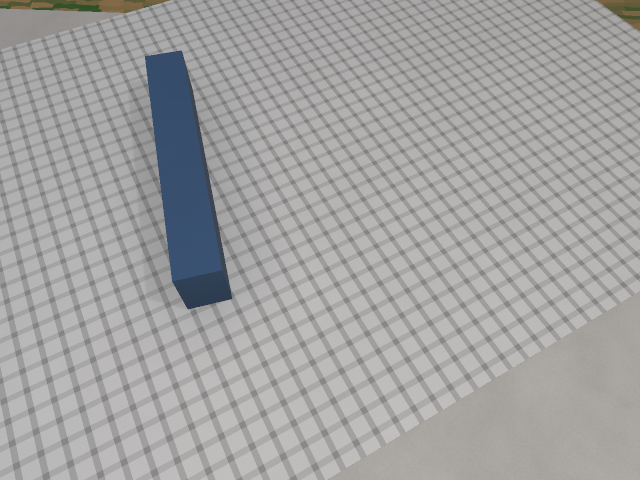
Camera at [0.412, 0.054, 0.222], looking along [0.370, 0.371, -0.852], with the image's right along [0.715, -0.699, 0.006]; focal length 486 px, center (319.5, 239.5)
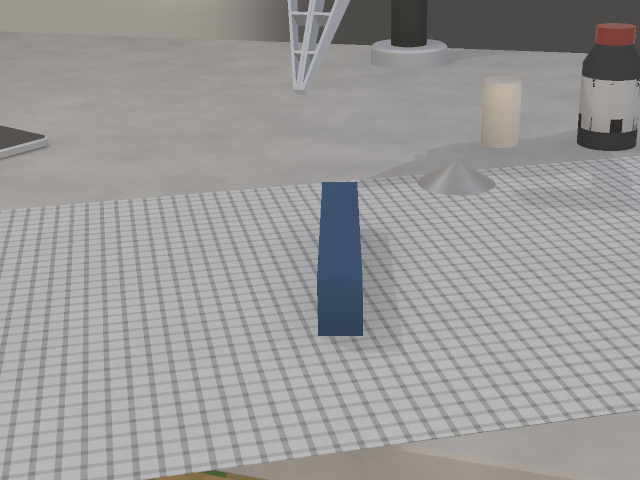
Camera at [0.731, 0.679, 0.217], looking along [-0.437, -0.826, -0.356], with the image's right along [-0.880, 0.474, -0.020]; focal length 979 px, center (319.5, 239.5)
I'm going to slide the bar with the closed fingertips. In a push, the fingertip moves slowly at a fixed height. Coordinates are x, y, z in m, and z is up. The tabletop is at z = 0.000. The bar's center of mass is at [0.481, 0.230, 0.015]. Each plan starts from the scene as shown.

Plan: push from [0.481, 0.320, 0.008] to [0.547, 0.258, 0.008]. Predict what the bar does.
It slides, and turns clockwise by about 40° (seen from above).

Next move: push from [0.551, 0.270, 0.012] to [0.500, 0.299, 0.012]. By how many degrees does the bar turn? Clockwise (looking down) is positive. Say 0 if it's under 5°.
-27

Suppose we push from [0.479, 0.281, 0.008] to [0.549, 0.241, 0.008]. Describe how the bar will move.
It slides, and turns clockwise by about 45° (seen from above).

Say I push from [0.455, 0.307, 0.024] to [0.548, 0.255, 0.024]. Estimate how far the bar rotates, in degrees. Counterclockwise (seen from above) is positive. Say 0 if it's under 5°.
-38

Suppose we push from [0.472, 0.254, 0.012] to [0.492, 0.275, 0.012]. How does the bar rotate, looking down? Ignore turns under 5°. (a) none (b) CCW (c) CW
a

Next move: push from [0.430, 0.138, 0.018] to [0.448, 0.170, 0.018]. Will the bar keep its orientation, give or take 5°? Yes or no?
Yes

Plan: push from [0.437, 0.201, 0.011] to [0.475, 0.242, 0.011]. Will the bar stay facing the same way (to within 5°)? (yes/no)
yes

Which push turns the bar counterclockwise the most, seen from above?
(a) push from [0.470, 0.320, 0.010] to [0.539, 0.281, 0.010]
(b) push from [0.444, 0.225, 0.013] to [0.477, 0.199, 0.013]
(b)
